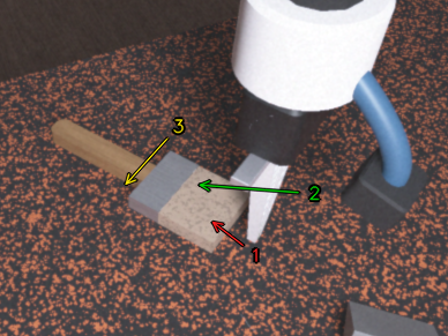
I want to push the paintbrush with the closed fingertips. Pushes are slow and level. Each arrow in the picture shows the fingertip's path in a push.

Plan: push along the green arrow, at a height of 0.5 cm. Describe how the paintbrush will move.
It slides, and turns clockwise by about 10° (seen from above).
